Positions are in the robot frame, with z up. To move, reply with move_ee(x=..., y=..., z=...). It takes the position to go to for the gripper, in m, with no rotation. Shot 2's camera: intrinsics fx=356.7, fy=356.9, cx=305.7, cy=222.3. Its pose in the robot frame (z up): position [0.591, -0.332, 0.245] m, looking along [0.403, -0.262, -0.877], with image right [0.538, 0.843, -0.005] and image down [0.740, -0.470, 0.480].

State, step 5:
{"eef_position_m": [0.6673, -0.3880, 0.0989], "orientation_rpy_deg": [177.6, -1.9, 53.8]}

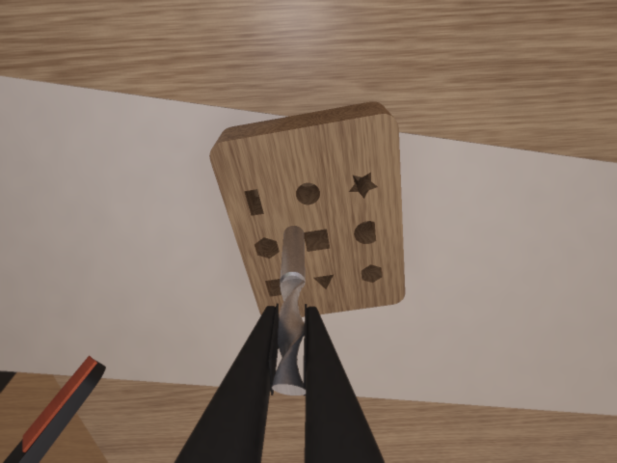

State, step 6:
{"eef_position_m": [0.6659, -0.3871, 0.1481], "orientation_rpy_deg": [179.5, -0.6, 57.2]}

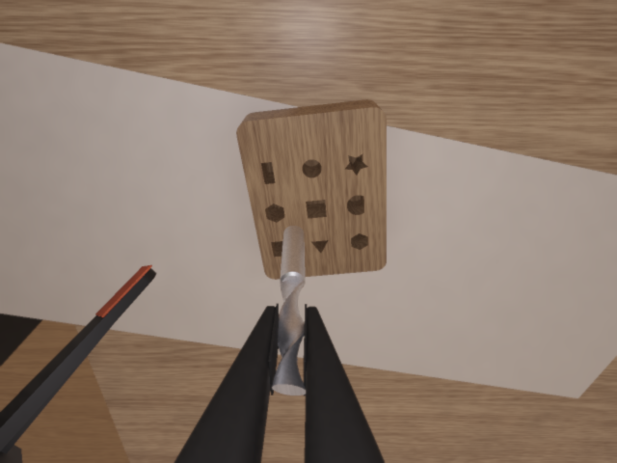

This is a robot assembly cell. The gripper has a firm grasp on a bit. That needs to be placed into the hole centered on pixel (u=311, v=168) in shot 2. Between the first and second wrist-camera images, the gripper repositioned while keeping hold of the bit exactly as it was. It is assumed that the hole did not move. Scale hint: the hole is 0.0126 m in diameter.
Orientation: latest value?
[179.5, -0.6, 57.2]
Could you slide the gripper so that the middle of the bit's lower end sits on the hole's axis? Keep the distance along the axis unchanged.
move_ee(x=0.6597, y=-0.3716, z=0.1481)
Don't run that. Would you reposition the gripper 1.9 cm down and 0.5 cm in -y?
move_ee(x=0.6659, y=-0.3921, z=0.1291)
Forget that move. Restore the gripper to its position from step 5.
move_ee(x=0.6673, y=-0.3880, z=0.0989)
